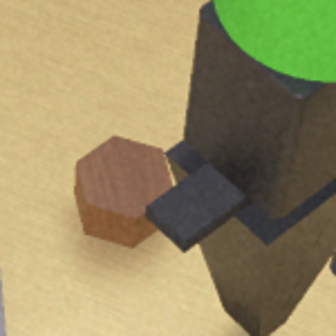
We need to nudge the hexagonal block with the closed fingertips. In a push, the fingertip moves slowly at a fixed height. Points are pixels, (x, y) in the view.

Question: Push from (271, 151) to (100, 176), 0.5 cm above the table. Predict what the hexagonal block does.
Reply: It slides, and turns counterclockwise by about 45° (seen from above).
